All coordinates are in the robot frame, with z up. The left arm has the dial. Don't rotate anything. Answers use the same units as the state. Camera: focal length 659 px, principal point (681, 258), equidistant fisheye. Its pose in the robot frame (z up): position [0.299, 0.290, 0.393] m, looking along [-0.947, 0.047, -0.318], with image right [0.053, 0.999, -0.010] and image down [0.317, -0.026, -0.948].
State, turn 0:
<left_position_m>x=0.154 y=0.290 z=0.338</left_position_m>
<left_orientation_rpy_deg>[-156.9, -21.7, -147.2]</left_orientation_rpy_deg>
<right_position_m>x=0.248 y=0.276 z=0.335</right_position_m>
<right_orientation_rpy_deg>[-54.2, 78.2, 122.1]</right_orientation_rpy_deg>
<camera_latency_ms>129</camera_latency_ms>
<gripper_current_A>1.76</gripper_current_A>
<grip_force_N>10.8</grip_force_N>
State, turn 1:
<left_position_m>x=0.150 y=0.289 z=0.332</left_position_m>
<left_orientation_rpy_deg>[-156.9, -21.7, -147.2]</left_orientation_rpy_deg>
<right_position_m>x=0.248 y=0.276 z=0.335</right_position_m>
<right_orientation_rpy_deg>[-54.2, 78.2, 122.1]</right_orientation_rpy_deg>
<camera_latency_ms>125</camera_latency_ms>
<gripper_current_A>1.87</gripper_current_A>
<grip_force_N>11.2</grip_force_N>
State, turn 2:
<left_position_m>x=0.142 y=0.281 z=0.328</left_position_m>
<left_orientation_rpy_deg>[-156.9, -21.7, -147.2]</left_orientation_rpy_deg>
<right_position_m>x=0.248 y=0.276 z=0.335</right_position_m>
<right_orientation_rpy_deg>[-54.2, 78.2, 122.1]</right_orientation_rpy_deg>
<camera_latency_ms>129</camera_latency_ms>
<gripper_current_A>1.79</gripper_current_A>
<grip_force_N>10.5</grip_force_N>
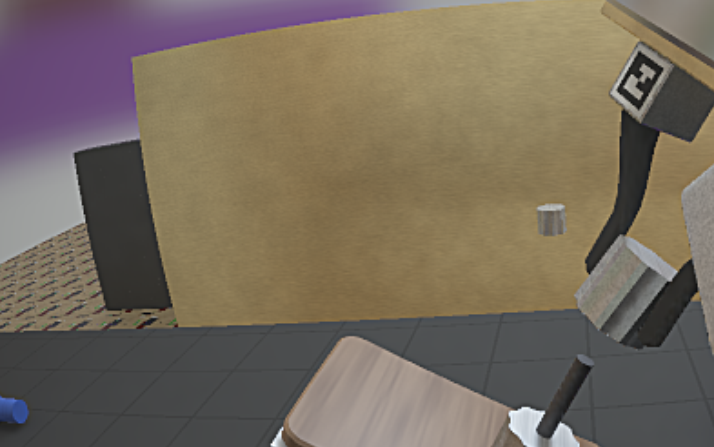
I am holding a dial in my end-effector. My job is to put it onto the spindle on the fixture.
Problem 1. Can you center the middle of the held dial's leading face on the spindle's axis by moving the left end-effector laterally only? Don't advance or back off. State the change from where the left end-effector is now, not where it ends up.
x=-0.002 y=0.000 z=0.000
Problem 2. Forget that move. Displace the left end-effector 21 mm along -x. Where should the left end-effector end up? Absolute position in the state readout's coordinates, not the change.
x=0.121 y=0.281 z=0.328
